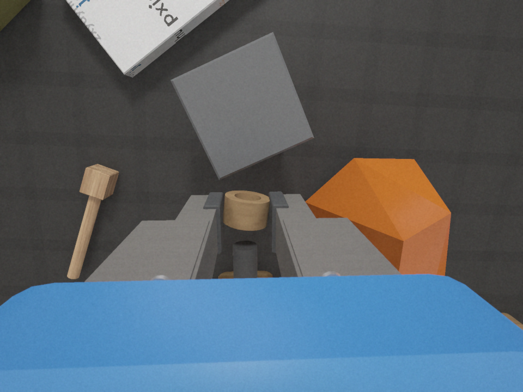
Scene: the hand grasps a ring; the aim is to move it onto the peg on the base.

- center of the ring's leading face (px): [244, 222]
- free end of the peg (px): [245, 245]
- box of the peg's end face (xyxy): [232, 240, 257, 250]
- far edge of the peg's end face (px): [245, 240]
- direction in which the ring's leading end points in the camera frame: [-0.13, 0.96, 0.26]
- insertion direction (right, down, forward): [0.00, 0.97, 0.25]
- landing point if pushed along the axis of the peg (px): [244, 243]

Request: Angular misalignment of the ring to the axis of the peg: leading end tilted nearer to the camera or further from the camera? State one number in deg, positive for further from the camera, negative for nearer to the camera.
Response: +1

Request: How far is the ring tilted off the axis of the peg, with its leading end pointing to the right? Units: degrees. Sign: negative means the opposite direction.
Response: -7

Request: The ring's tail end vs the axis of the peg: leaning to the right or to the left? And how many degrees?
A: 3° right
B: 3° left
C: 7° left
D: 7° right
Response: D

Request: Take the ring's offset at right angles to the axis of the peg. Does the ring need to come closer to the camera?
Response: Yes.

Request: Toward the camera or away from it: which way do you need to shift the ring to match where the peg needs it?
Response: Toward
